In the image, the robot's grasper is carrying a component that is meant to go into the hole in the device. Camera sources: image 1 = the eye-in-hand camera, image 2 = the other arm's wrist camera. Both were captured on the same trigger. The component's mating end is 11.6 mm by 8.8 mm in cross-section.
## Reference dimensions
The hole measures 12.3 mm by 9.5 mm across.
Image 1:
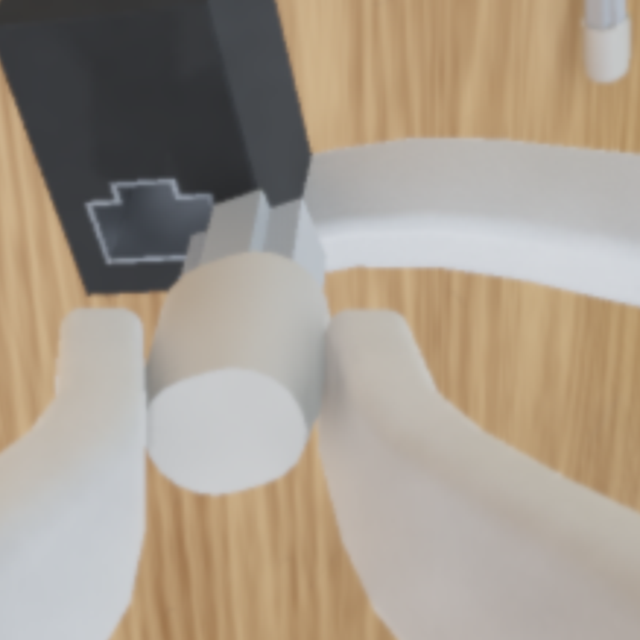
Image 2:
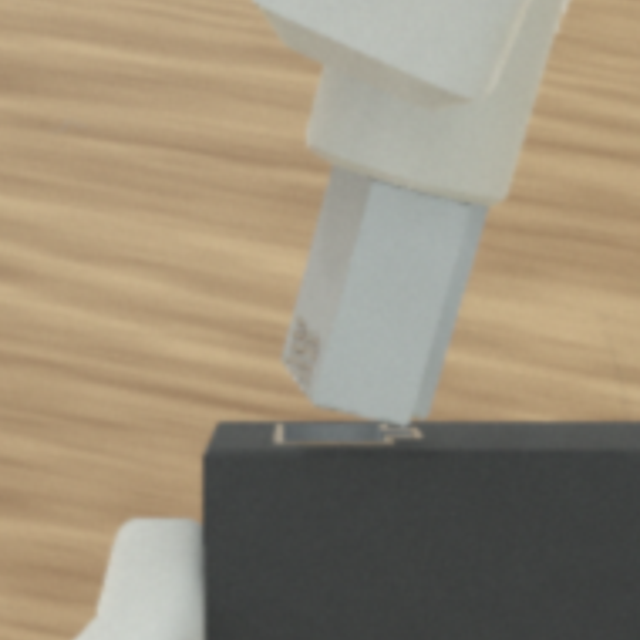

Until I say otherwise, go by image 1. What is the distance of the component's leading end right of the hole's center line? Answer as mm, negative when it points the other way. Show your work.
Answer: Tip at (259, 244), hole at (157, 229)
Gap along the axis ≈ 3.8 mm
Pushed straight in, it lands at (265, 219)
Its miss has a component of 101.0 px right
Scale that way ≈ 9.9 px/mm
Offset = 101.0 / 9.9 = 10.2 mm
=> 10.2
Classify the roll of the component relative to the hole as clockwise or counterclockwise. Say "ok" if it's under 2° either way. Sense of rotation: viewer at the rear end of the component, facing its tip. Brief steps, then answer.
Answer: Across its tip, its midline runs from (205, 262) to (314, 226)
Matched to the hole, that would run from (201, 252) to (317, 237)
So it's rolled about 12° counterclockwise
=> Counterclockwise
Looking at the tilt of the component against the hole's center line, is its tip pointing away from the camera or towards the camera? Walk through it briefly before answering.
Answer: If it were straight, the component would be seen about 43° from end-on
It's seen about 26° from end-on
Its rear end leans 43 - 26 = 17° towards the camera, so its tip points away from the camera
=> Away
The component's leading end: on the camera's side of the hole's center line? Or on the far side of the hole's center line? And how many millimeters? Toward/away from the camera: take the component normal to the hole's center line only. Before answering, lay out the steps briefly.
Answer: Image 1: tip at (259, 244), hole at (157, 229)
Image 2: tip at (341, 394), hole at (332, 433)
Let g be the gap along the axis, d the offset away from image 1's camera, and s the offset to the right in image 1
s ≈ 10.2 mm
In image 1 it looks -1.4 mm out along the axis: 0.69 g + 0.73 d - 0.03 s = -1.4
In image 2 it looks 2.6 mm out along the axis: 0.99 g + 0.04 d - 0.09 s = 2.6
Solving: g = 3.8 mm, d = -5.1 mm
=> 5.1 mm to the camera's side
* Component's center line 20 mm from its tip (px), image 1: (240, 344)
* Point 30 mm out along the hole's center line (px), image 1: (92, 448)
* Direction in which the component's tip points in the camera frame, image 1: [0.16, -0.50, 0.85]
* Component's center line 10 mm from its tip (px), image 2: (381, 250)
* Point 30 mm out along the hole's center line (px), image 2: (333, 11)
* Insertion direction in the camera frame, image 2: [0.00, 0.98, 0.17]
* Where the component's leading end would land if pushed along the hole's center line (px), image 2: (341, 450)
